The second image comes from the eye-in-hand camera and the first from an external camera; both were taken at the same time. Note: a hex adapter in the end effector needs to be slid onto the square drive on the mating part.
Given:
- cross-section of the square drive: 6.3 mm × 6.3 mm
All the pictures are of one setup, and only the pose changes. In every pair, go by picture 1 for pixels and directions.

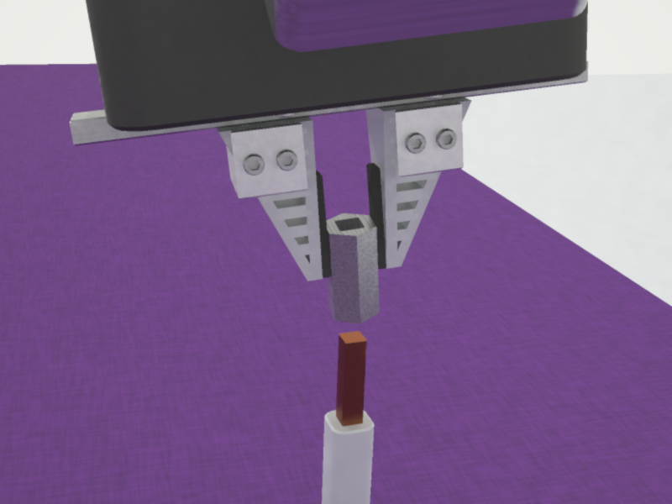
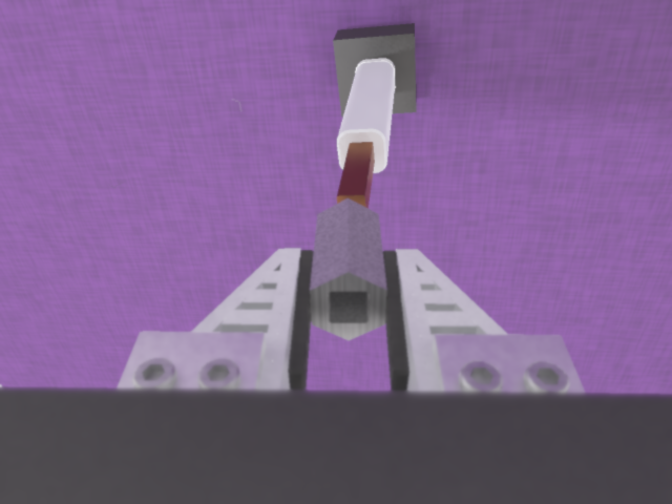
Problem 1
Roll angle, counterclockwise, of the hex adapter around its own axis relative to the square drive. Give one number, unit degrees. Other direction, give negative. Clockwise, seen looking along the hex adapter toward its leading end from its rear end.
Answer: -5

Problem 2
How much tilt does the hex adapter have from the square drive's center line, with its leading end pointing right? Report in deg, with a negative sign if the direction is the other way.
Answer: 5
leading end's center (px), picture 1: [353, 310]
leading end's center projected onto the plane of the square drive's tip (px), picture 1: [352, 337]

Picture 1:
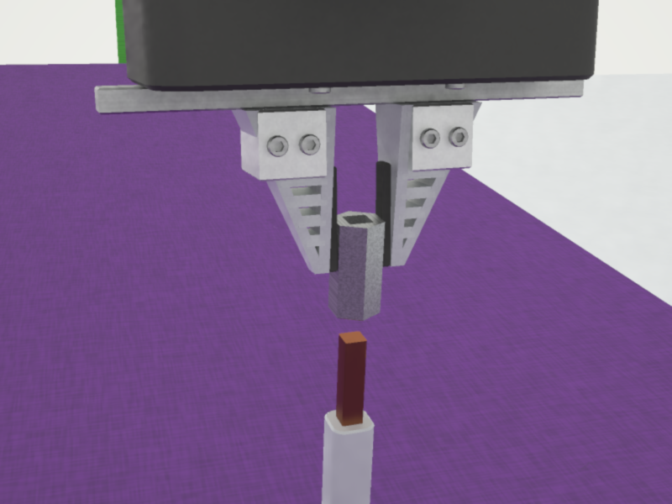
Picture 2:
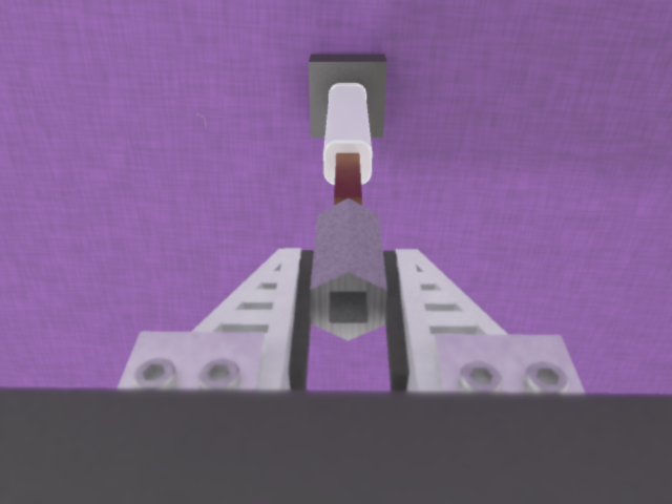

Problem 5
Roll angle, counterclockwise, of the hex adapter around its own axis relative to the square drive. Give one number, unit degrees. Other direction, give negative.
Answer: 0

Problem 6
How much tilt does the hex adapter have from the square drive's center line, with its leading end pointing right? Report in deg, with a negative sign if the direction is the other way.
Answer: 0
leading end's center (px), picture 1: [353, 310]
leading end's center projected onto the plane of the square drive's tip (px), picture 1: [352, 337]
